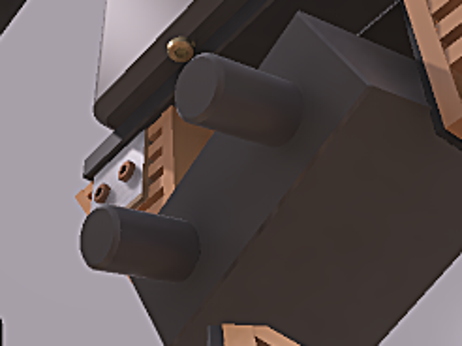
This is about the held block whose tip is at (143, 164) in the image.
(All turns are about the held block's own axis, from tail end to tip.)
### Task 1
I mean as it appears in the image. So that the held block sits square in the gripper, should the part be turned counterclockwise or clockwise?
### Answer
clockwise
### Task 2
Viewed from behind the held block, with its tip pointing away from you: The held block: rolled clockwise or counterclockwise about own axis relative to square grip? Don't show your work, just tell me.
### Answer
clockwise
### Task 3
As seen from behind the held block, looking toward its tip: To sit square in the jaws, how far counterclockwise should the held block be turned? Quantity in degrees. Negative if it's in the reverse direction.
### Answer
18
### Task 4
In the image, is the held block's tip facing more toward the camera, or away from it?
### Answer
toward
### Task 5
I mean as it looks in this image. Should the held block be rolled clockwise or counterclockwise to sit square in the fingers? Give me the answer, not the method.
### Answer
clockwise
